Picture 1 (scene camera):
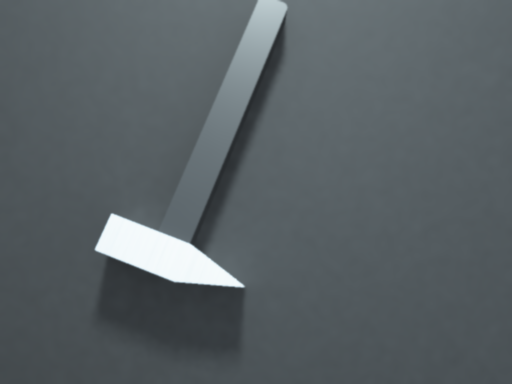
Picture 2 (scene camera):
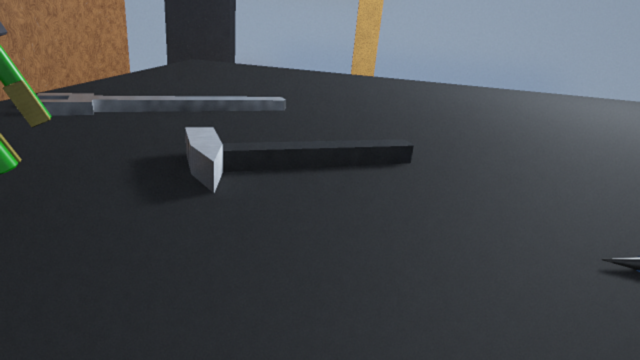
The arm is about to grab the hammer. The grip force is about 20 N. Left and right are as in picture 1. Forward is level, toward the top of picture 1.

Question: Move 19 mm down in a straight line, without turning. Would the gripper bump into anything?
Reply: No.
